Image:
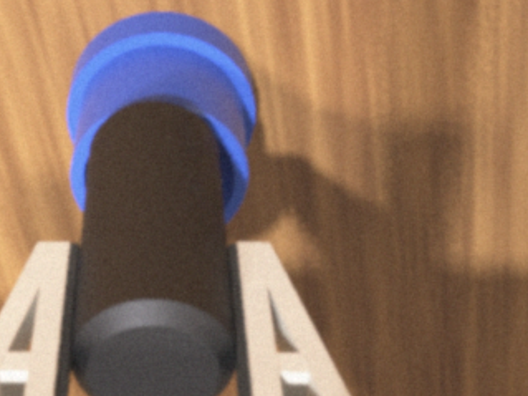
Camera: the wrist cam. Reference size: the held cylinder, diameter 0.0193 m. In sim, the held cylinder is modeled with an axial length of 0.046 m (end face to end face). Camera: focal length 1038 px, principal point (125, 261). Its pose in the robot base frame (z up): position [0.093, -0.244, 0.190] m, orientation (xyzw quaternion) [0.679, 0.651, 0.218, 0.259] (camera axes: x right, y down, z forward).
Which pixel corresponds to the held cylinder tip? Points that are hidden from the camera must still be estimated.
(153, 150)
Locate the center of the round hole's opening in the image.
(158, 180)
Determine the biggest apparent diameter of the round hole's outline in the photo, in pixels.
151
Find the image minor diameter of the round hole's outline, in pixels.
124
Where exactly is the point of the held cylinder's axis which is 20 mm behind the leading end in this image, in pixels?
(153, 232)
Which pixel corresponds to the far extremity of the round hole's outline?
(156, 240)
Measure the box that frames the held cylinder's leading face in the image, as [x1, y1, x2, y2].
[102, 106, 204, 192]
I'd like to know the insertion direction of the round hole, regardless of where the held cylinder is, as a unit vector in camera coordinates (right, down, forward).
[0.04, -0.64, 0.77]
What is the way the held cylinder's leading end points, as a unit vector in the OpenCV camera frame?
[0.02, -0.63, 0.77]
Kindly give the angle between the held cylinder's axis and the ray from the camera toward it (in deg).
33
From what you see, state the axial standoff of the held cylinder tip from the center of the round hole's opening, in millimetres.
1.3
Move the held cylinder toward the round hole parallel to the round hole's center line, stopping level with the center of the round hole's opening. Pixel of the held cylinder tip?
(153, 145)
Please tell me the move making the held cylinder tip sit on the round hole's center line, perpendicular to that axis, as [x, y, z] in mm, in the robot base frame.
[6.4, 0.5, 0.0]
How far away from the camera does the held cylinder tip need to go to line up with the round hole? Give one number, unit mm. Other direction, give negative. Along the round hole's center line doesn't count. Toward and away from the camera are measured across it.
6.3
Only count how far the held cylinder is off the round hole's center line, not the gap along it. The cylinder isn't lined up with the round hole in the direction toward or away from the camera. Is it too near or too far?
Too near
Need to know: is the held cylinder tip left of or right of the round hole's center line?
Left
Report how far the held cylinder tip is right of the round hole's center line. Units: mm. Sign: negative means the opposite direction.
-1.0
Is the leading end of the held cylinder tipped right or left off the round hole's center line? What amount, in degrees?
1 degree left
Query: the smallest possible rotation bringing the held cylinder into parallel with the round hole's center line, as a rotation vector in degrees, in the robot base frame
[1, 0, 0]
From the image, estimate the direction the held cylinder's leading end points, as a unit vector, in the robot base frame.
[0.00, -0.02, -1.00]
